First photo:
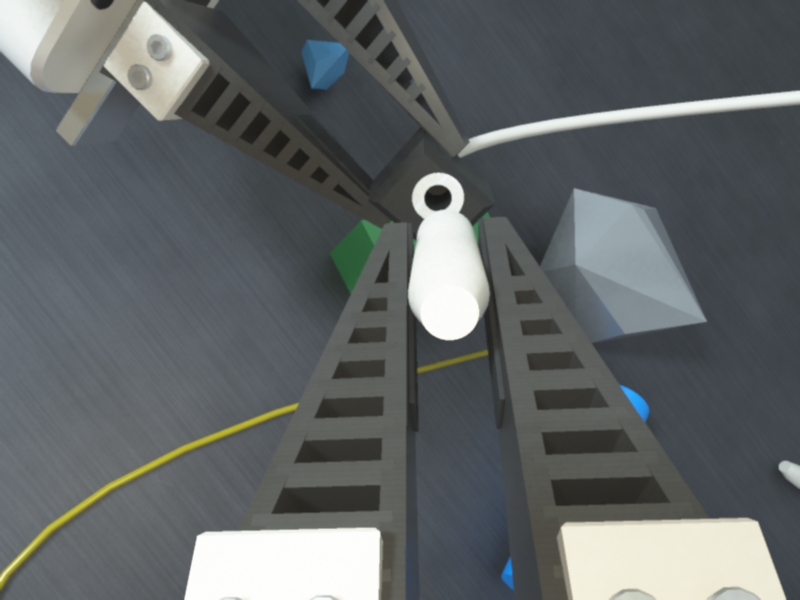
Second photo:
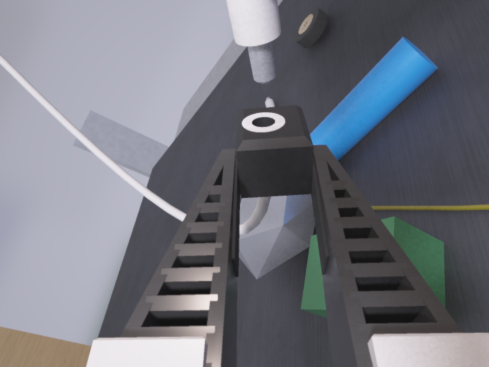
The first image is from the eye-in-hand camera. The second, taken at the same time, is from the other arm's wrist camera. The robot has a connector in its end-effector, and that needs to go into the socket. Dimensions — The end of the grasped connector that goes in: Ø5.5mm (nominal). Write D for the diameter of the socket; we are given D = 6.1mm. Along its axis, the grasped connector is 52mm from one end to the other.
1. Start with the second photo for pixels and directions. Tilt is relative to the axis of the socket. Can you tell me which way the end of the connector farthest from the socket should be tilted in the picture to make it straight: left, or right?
Right
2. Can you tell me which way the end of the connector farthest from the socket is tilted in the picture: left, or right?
Left
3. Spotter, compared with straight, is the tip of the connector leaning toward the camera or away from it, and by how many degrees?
Away from the camera, 8°
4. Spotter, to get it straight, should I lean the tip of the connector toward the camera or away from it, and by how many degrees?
Toward the camera, 8°
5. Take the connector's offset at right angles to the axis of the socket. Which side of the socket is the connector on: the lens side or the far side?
the far side
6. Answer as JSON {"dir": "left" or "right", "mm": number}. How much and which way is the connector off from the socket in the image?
{"dir": "right", "mm": 1}
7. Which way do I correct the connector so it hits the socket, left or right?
left
